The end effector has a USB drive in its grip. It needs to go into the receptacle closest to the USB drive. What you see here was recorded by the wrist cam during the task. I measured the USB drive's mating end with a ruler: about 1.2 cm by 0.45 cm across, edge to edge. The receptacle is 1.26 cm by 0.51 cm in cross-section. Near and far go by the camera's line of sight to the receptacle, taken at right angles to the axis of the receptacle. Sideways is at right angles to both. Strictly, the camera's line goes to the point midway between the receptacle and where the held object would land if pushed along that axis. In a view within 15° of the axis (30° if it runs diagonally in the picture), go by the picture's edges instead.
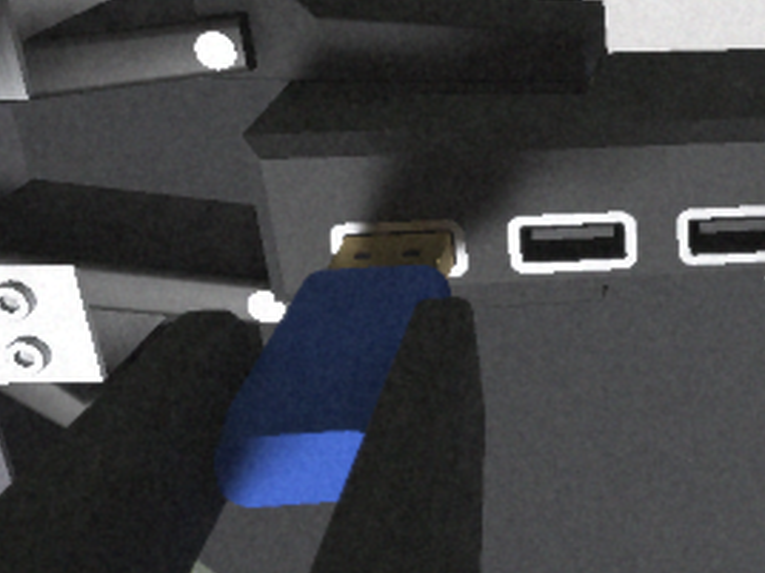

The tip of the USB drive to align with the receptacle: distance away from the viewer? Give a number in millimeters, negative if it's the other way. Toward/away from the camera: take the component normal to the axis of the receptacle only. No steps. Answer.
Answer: 0

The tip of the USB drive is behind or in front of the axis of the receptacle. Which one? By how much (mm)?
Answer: 0 mm

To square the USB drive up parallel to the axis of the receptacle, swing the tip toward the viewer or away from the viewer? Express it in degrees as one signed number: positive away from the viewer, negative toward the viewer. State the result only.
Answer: 0.0

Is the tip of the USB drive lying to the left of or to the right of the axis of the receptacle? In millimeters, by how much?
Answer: 0 mm

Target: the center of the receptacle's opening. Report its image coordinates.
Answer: x=399, y=250

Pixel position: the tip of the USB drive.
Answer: x=399, y=251

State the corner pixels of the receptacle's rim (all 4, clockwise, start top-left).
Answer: x=340, y=233, x=452, y=228, x=457, y=267, x=347, y=272

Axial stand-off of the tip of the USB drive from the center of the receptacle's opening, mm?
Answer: 0 mm

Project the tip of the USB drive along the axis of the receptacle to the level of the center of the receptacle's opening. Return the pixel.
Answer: x=399, y=250

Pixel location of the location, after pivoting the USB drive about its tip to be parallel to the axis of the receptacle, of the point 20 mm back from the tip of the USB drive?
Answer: x=362, y=332

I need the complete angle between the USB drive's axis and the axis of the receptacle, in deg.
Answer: 0.0
